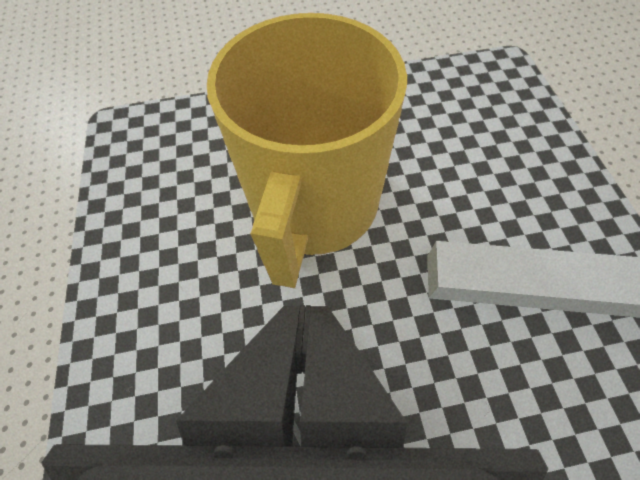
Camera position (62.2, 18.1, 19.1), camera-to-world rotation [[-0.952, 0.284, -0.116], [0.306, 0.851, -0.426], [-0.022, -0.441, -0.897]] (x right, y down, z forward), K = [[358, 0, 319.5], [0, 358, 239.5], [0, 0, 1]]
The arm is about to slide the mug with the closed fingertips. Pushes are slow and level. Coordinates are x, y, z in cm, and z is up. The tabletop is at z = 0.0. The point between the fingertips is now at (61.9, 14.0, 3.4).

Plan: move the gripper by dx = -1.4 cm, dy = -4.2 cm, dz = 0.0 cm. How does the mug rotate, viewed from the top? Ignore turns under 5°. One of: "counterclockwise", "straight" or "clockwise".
straight
